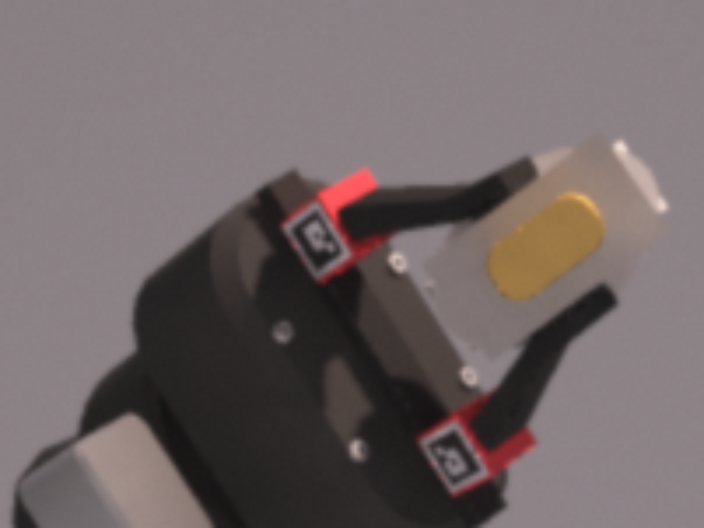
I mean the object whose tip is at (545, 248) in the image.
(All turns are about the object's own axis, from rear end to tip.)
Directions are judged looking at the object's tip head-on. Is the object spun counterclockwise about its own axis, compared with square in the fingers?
yes
